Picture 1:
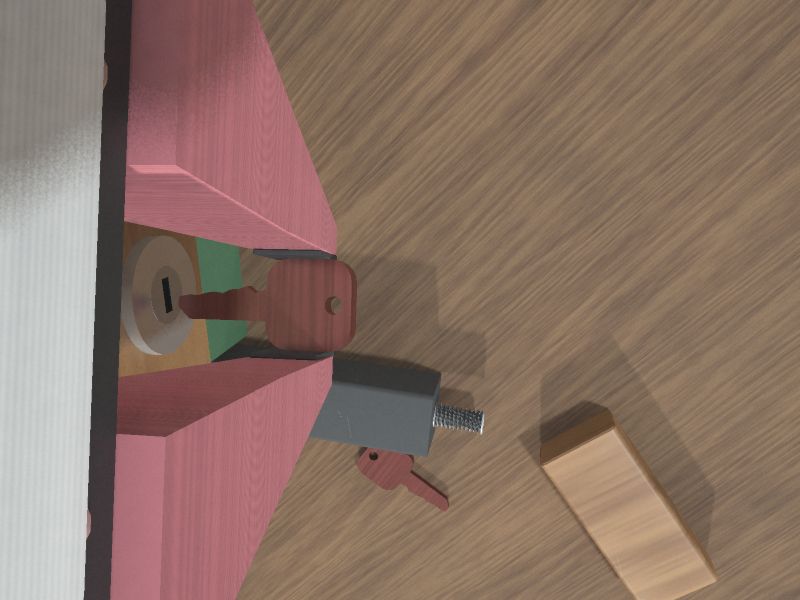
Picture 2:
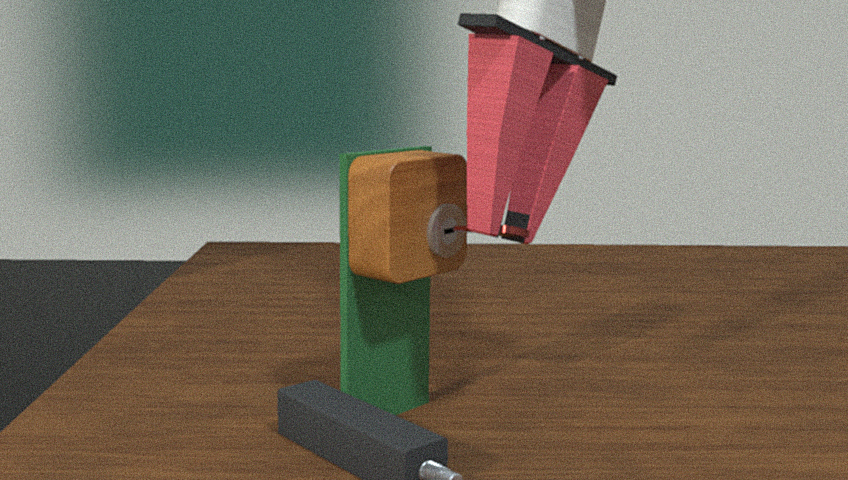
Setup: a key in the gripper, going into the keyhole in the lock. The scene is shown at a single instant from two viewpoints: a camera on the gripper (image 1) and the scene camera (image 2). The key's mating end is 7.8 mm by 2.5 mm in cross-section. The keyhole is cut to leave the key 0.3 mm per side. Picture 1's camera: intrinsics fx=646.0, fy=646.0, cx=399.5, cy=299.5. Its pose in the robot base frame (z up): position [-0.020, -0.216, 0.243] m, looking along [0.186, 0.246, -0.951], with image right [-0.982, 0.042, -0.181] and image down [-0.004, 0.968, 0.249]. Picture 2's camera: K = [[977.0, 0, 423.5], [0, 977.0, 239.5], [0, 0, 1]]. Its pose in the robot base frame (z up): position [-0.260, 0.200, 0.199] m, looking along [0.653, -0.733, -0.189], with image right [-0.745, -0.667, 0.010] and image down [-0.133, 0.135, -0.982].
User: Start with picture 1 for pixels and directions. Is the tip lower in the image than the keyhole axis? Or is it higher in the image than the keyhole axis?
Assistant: lower

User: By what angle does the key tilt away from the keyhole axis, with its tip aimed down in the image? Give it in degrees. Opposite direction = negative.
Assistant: -1

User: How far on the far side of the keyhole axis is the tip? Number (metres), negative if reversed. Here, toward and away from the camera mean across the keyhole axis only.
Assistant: -0.0015

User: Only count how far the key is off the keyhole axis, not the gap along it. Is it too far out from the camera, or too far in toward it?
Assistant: Too far in toward the camera, 1.5 mm.

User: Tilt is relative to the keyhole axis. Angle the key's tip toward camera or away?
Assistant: toward

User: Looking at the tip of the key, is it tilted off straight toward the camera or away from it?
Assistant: Away

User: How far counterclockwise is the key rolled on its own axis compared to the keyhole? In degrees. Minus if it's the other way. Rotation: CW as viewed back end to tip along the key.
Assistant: -16
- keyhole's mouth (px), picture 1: (167, 295)
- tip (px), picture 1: (181, 301)
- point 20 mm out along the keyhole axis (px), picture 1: (246, 295)
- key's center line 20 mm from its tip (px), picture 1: (259, 303)
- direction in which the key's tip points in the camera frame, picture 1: [-0.96, -0.02, 0.27]
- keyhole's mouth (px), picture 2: (449, 230)
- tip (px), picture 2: (454, 228)
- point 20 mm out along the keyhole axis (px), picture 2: (479, 235)
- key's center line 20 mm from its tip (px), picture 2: (485, 230)
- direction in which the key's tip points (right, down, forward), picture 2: [-0.75, -0.04, 0.66]
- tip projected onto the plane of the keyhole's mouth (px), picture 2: (447, 227)
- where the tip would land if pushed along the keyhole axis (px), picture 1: (163, 301)

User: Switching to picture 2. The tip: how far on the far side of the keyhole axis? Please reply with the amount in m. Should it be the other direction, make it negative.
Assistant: -0.0014
